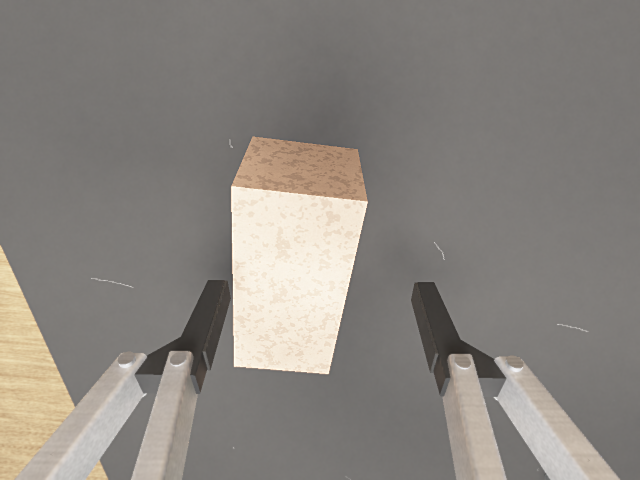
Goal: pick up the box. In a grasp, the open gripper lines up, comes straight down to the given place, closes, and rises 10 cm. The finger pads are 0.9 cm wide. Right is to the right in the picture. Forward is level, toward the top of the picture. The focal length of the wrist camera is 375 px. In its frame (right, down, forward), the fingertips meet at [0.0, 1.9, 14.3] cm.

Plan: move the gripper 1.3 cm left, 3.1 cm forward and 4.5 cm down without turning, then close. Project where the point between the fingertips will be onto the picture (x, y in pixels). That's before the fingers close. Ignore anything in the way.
[290, 165]

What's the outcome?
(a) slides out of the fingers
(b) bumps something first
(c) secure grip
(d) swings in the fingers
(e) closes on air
a

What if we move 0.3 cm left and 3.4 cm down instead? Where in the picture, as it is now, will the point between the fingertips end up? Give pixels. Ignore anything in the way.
[313, 238]

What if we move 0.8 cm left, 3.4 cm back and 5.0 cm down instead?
[306, 273]

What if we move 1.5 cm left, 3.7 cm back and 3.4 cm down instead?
[291, 296]

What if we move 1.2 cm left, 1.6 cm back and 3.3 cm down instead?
[295, 266]
